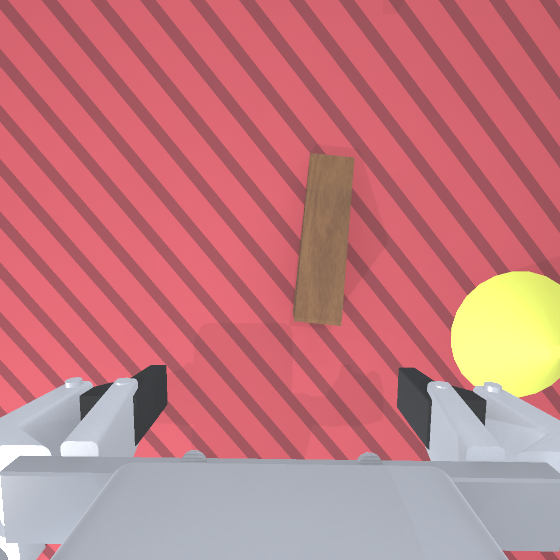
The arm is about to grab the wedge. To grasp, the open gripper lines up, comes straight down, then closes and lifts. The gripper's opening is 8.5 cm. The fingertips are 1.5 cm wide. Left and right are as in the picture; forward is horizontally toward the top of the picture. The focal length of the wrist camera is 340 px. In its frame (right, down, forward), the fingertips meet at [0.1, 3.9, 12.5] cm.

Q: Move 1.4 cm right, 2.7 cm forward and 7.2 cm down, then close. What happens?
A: It's held firmly, and lifts cleanly.

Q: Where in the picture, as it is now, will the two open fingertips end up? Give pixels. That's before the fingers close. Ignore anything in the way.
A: [232, 288] and [381, 289]

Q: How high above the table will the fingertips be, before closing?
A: 1.5 cm

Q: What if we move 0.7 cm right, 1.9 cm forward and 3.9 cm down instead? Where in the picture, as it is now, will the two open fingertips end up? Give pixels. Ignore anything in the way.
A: [207, 314] and [385, 316]

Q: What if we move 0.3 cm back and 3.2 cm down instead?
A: [190, 364] and [374, 366]

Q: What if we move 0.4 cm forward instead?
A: [166, 374] and [398, 377]

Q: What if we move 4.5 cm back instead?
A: [171, 499] and [393, 502]

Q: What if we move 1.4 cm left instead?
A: [128, 385] and [358, 387]

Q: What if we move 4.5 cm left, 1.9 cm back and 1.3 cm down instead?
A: [70, 416] and [275, 418]

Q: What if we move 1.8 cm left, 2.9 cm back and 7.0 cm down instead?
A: [178, 383] and [323, 385]

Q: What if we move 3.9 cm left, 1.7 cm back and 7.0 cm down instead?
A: [142, 364] and [288, 365]
